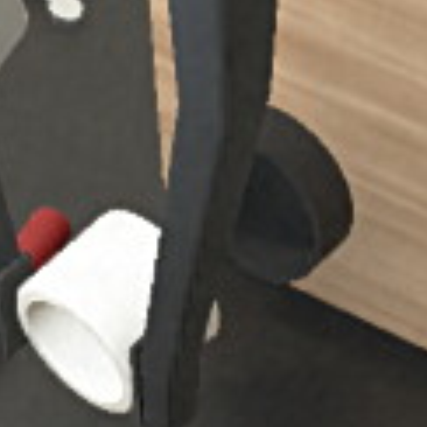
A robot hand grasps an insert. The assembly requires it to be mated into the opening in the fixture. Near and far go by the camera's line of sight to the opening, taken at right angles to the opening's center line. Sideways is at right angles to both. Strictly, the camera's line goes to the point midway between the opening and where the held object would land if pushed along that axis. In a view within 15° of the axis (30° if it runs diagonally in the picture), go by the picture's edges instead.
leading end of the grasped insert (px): (158, 275)
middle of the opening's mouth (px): (247, 207)
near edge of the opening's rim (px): (284, 174)
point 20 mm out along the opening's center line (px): (178, 269)
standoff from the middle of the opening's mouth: 25.3 mm
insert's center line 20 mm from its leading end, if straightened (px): (84, 341)
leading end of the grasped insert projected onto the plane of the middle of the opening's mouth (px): (247, 197)
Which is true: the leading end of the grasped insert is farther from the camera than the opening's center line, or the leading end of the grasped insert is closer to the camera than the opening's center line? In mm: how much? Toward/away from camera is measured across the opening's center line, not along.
closer, 2.0 mm
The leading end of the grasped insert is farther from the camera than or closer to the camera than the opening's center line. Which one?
closer
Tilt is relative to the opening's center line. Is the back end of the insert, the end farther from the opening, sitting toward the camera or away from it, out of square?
Away from it
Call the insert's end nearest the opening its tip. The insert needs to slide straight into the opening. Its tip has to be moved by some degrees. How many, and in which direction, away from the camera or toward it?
10 degrees, away from the camera.
